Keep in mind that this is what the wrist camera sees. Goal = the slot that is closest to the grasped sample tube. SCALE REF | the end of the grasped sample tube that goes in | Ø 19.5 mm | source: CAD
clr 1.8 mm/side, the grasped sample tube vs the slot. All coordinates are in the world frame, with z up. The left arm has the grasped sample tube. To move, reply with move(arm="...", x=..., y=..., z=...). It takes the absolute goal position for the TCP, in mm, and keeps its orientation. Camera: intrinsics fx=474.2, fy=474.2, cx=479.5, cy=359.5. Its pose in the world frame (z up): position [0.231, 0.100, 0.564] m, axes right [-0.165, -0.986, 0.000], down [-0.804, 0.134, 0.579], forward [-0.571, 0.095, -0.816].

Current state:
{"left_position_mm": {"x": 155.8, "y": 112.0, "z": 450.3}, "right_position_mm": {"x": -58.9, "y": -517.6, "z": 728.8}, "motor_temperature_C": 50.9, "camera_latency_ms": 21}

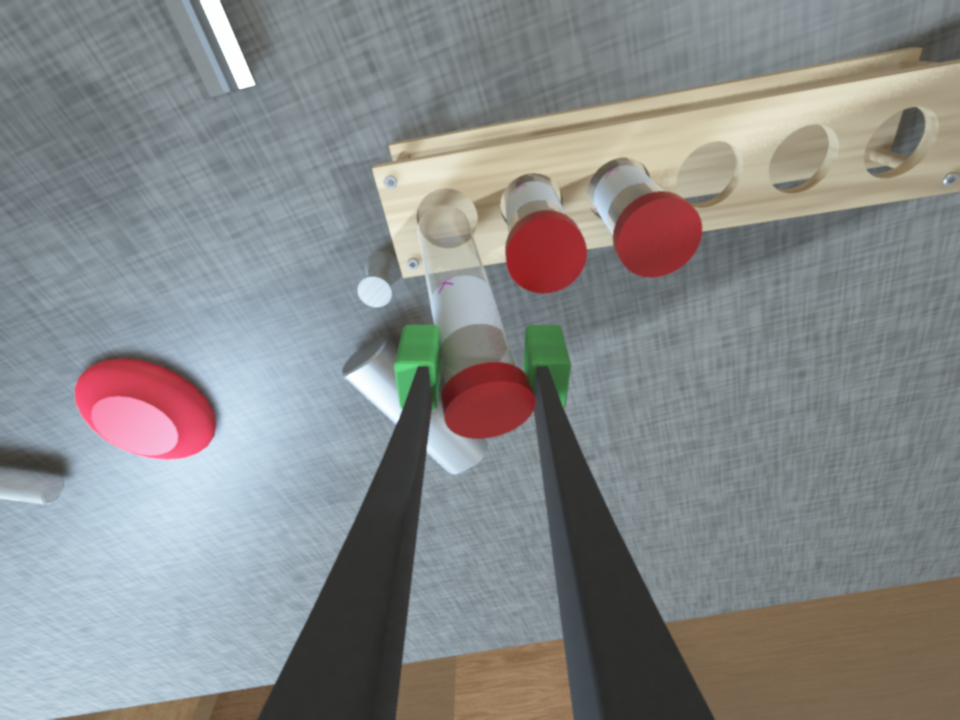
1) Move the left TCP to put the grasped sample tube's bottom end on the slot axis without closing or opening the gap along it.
move(arm="left", x=157.4, y=110.4, z=450.3)
